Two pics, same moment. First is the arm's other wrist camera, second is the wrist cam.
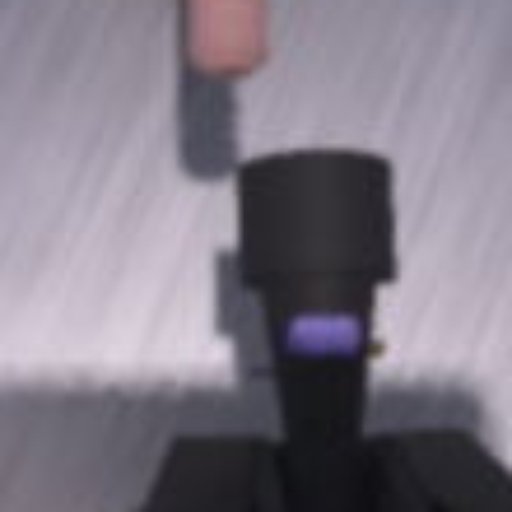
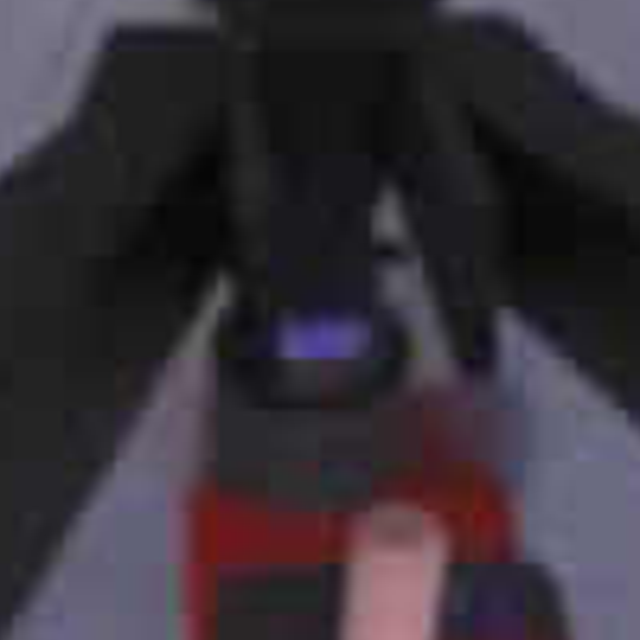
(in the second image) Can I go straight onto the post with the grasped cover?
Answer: Not yet. Move the grasped cover 7.3 mm to the right. Then push it straight on.
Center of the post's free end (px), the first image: (229, 73)
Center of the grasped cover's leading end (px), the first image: (313, 165)
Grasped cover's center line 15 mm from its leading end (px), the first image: (320, 332)
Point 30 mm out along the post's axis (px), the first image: (238, 405)
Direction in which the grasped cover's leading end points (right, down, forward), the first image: [-0.02, -0.99, 0.14]
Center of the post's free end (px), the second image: (400, 528)
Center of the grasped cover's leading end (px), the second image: (306, 449)
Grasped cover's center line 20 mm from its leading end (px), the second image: (315, 238)
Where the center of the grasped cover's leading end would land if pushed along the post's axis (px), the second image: (302, 526)
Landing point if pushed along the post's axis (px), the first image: (309, 73)
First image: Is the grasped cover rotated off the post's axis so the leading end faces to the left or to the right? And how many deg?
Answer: 0.0°
